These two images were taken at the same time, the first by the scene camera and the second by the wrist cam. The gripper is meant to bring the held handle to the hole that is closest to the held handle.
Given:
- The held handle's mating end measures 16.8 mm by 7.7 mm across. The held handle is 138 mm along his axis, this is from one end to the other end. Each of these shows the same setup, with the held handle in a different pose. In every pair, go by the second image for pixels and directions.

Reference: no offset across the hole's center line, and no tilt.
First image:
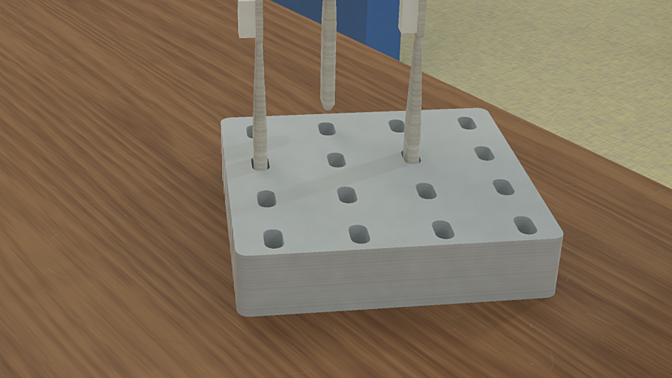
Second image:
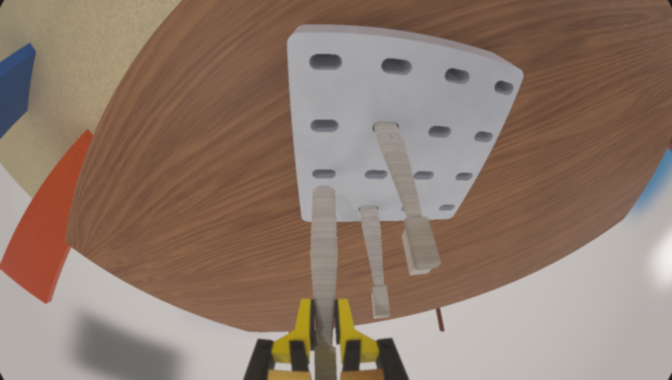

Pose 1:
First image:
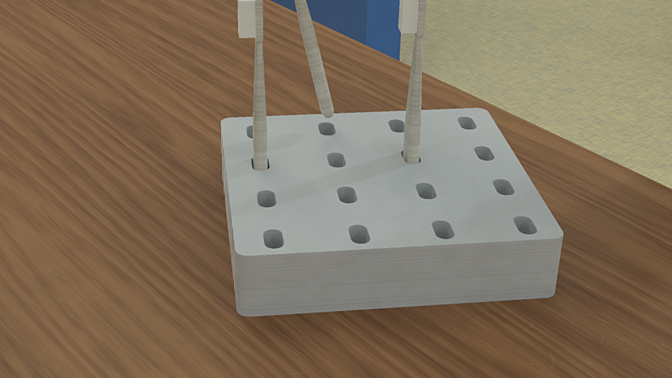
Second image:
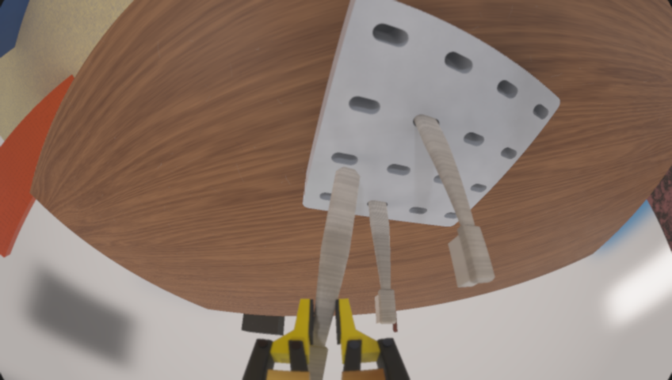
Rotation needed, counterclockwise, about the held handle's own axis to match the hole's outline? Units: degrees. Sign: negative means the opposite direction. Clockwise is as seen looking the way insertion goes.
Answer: 0

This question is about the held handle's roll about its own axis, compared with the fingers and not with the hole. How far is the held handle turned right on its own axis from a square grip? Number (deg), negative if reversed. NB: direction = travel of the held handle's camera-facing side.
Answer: 10

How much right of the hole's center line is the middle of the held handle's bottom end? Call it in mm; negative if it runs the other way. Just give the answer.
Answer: 2.5

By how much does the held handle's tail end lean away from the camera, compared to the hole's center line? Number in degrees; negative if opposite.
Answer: 11

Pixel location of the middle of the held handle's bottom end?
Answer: [348, 169]

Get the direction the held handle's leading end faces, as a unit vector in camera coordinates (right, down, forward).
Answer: [0.16, -0.87, 0.47]

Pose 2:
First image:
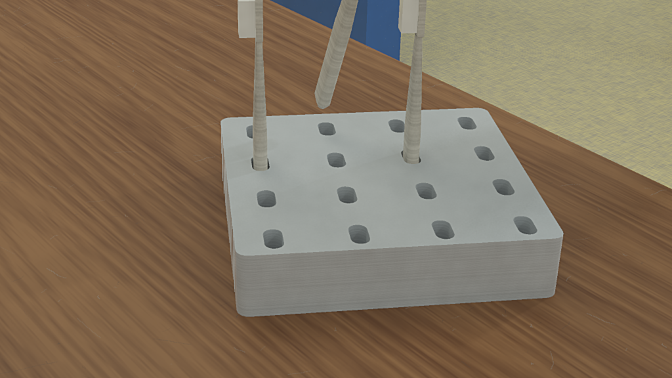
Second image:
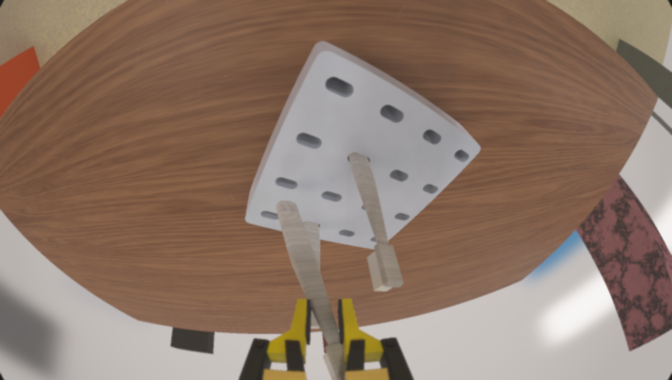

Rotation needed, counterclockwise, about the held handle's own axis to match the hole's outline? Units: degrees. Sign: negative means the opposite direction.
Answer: -6

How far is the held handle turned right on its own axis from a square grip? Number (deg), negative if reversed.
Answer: 19

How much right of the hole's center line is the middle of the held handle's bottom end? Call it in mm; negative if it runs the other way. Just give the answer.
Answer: -0.2

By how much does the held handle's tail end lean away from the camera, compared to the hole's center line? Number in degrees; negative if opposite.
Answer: -8

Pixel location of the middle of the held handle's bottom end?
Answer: [285, 203]

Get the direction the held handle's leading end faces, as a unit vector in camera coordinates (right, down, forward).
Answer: [-0.35, -0.60, 0.72]

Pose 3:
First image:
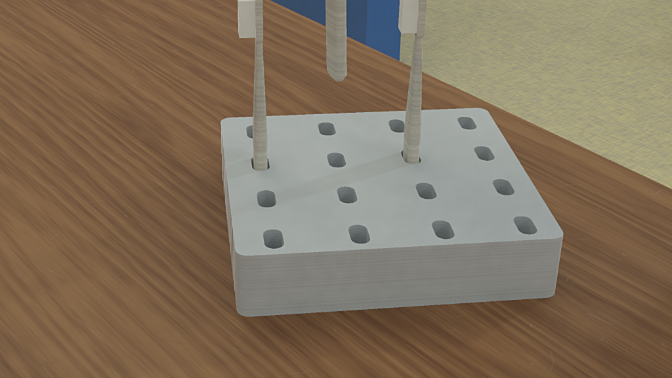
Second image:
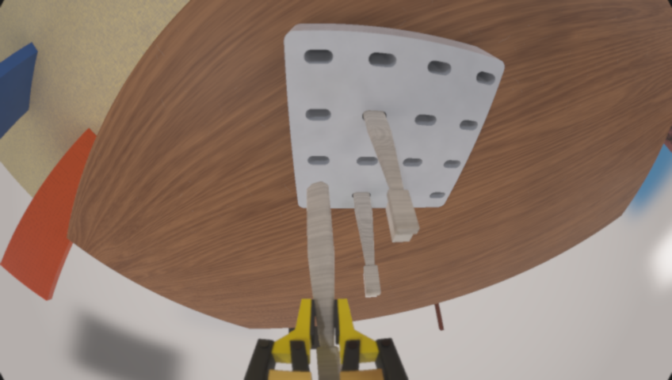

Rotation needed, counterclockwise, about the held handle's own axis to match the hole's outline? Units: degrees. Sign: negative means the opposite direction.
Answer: -21

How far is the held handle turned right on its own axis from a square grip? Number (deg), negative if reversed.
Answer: -21

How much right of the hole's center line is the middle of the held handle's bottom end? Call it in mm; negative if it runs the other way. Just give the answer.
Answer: -0.3

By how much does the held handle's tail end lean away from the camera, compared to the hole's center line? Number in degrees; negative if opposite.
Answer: 2

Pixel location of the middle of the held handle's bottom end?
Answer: [317, 184]

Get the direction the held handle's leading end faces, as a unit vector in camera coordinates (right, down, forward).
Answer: [-0.08, -0.76, 0.64]

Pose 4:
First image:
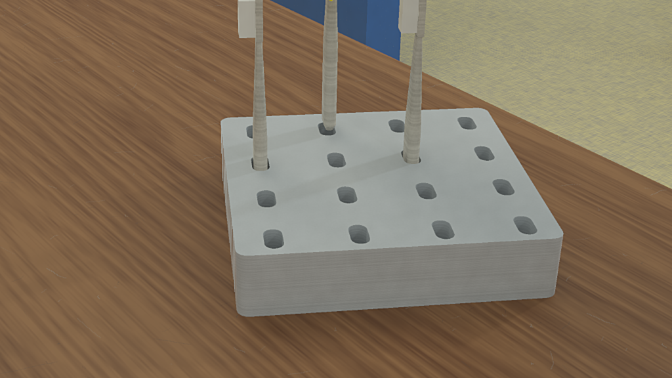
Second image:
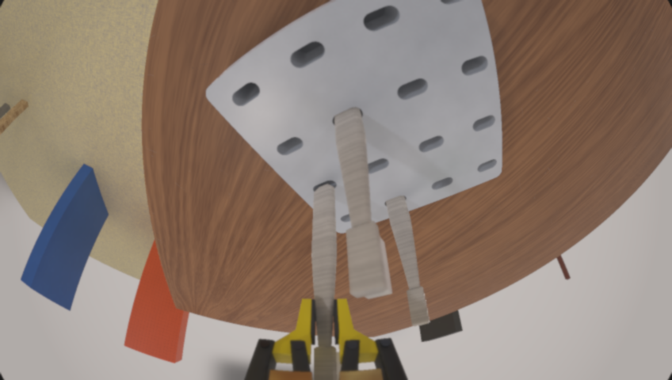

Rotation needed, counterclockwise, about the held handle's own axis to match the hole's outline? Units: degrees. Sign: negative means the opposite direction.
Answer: 0

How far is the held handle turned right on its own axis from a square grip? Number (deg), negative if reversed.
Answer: -31

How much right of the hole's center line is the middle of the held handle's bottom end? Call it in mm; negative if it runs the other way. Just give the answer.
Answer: -0.4

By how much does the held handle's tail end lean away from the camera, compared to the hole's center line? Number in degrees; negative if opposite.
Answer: 0

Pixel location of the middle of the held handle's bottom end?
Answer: [324, 187]

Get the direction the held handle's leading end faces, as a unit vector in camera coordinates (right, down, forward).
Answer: [-0.03, -0.73, 0.68]

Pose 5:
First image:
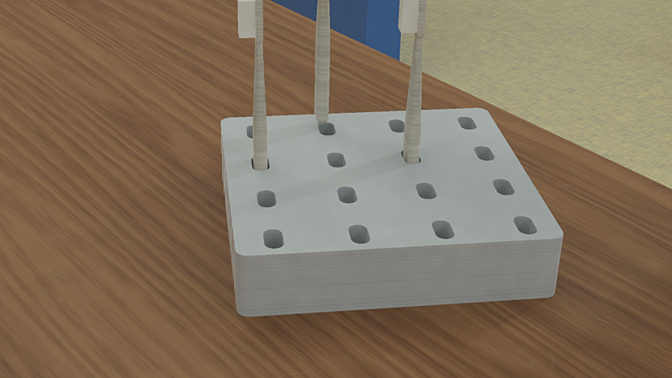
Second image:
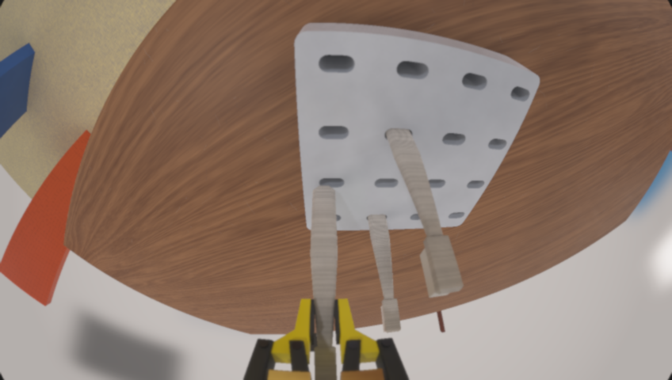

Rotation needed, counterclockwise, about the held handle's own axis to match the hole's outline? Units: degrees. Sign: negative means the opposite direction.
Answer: 0

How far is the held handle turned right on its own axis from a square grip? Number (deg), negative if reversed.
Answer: 0

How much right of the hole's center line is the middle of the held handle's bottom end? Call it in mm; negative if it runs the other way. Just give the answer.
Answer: -5.9

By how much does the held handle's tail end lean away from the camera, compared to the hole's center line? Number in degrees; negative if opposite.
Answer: 0

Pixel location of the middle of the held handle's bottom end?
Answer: [323, 187]

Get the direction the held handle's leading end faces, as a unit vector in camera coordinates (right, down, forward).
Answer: [-0.03, -0.73, 0.68]
